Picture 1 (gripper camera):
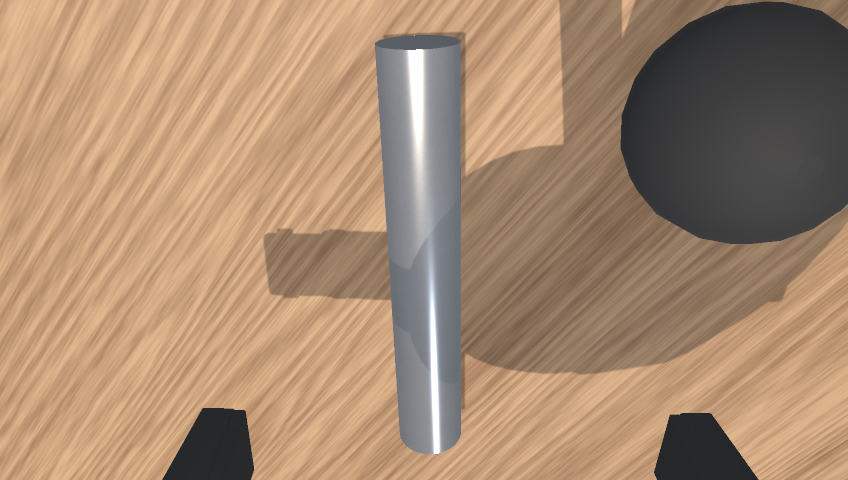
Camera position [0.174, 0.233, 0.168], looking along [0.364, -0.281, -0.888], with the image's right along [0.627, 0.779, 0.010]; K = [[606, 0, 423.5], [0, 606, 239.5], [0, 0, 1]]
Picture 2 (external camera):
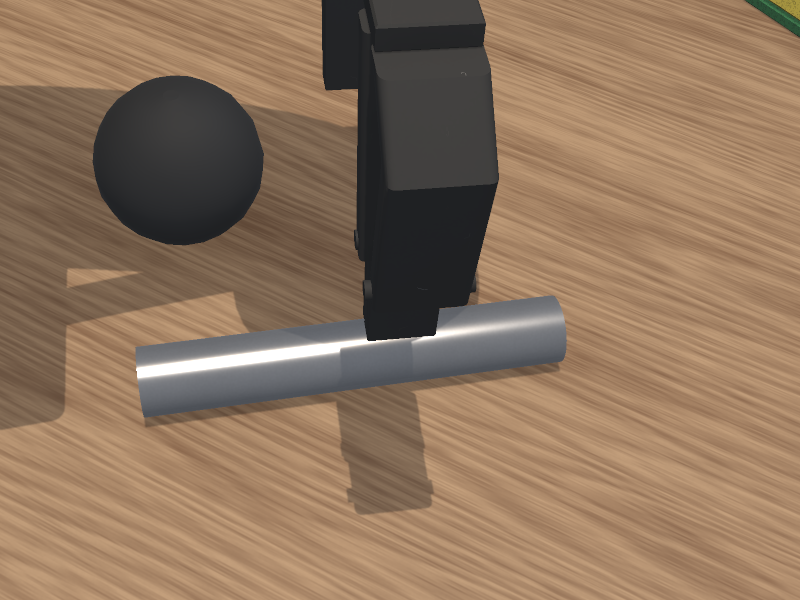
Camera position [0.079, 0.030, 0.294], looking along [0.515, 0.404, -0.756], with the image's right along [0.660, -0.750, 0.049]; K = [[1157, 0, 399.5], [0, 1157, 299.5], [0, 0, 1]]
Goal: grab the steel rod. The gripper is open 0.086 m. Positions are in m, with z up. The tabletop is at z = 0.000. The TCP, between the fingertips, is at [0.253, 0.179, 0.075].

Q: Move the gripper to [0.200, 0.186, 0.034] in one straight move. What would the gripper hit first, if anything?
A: Nothing

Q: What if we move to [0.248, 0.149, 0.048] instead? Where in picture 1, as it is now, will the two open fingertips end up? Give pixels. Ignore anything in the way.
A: [181, 404] and [513, 407]

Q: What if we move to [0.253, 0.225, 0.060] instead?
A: [423, 282] and [831, 288]

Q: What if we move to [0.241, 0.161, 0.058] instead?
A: [178, 390] and [544, 394]

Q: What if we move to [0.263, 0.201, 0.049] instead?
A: [372, 340] and [725, 345]
